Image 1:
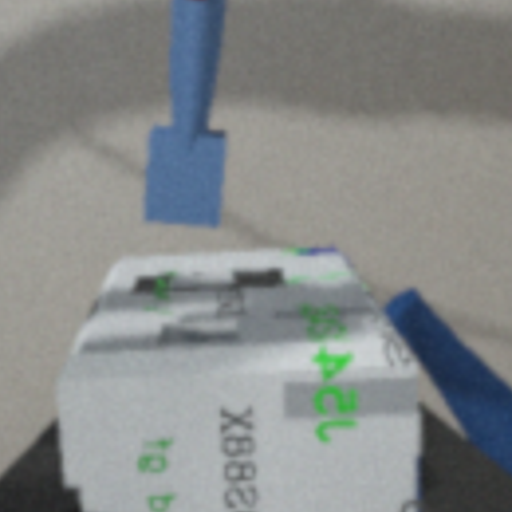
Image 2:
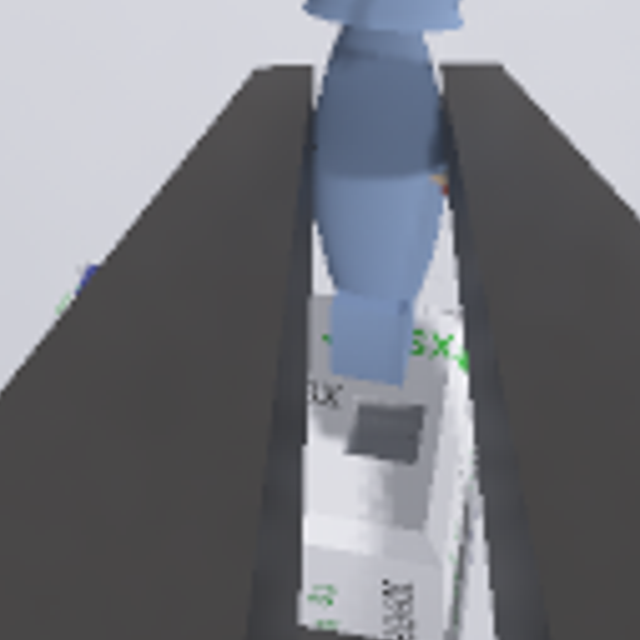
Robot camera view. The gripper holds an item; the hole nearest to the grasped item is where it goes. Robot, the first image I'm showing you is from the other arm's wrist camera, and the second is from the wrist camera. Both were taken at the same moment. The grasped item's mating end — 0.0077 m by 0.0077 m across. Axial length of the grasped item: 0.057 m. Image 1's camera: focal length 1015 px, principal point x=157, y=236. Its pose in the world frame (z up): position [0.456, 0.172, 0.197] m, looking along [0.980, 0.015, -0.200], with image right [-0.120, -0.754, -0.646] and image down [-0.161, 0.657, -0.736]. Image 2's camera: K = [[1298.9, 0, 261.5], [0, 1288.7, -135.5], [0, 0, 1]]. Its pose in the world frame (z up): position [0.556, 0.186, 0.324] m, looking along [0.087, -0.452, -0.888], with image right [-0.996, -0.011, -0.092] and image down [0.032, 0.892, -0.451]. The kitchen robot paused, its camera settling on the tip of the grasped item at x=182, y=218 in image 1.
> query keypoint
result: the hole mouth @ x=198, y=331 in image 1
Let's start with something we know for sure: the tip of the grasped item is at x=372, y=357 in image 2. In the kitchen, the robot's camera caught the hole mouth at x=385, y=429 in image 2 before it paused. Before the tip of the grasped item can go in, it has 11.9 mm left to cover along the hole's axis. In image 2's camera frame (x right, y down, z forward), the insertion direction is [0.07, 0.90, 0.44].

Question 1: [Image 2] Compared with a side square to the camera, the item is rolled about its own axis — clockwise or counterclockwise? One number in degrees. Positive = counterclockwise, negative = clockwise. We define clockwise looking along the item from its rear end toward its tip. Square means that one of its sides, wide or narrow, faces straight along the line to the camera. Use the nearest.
-9
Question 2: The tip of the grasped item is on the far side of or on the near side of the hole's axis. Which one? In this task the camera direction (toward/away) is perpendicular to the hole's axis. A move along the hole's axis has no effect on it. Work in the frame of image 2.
Near side
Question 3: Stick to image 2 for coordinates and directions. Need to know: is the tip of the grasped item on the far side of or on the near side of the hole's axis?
Near side
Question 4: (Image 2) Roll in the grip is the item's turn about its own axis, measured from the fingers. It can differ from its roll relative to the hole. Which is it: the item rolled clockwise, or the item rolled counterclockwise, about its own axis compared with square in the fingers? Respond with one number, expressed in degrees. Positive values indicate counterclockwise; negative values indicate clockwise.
-11
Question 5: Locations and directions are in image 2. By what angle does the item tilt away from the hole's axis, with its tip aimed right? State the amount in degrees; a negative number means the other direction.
-3
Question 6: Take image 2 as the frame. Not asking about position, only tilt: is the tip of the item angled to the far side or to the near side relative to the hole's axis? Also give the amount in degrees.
7° to the near side
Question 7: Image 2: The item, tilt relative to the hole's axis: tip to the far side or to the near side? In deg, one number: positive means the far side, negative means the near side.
-7
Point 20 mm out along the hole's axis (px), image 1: x=186, y=139
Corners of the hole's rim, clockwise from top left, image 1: x=162, y=323, x=236, y=319, x=237, y=340, x=158, y=344
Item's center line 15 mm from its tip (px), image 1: x=194, y=71
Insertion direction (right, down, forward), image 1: [0.07, 0.98, 0.17]
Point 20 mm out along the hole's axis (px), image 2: x=380, y=295
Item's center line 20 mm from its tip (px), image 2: x=377, y=197
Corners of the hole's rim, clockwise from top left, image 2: x=356, y=395, x=425, y=405, x=416, y=465, x=343, y=453
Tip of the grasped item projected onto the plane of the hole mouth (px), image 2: x=376, y=435
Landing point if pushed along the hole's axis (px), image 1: x=189, y=329
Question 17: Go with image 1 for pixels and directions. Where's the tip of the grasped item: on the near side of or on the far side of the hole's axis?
Far side
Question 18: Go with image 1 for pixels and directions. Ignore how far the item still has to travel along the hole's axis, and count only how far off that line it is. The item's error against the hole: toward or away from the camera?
Away
